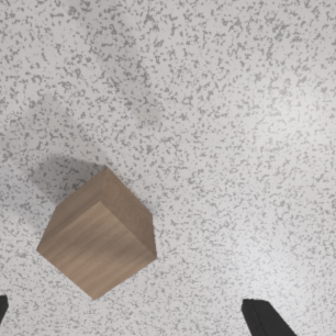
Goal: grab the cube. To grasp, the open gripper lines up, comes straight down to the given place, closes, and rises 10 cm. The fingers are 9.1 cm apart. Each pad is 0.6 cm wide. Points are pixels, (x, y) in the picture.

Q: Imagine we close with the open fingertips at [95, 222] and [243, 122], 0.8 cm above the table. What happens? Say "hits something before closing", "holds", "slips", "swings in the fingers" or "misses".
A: hits something before closing
